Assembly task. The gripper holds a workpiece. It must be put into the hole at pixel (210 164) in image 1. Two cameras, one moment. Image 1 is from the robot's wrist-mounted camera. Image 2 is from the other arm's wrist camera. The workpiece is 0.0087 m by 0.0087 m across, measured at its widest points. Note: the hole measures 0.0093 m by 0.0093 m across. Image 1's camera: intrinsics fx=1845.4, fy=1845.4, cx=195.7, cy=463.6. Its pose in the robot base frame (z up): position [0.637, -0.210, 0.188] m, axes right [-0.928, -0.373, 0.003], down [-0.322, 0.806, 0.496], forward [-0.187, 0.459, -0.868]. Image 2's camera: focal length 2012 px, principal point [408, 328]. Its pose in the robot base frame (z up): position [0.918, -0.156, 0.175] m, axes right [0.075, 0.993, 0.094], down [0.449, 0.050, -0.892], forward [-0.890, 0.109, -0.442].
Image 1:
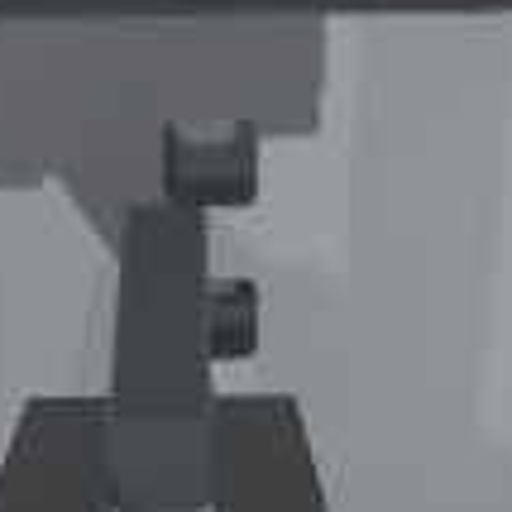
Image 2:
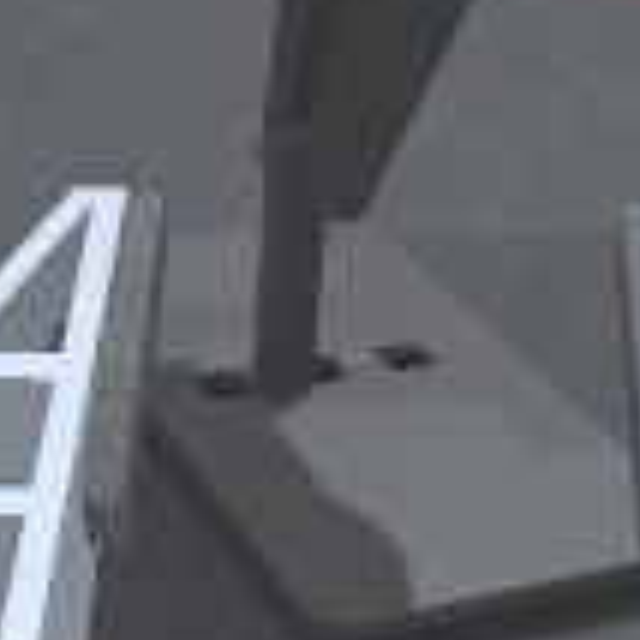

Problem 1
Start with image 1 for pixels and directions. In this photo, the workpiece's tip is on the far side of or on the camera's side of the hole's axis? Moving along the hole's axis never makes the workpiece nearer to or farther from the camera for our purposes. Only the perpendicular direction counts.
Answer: Far side
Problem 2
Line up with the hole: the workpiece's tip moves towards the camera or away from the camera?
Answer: Towards
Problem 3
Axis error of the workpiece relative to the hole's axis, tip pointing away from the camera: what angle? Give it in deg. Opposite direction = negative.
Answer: 0.0
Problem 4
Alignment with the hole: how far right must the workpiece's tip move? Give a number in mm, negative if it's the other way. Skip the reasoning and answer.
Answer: 4.5
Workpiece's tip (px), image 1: [166, 246]
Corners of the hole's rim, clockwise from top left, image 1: [163, 121], [256, 119], [256, 206], [165, 208]
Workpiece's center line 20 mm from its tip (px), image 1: [163, 330]
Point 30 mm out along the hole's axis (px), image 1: [213, 286]
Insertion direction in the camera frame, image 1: [0.00, -0.50, 0.87]
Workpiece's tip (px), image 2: [281, 381]
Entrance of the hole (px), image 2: [226, 383]
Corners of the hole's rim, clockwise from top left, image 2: [191, 374], [240, 367], [261, 391], [211, 399]
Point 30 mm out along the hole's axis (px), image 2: [235, 224]
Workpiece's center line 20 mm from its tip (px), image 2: [289, 276]
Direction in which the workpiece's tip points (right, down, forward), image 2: [-0.09, 0.89, 0.44]
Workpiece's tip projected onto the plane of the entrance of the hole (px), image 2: [281, 388]
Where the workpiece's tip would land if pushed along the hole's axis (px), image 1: [166, 241]
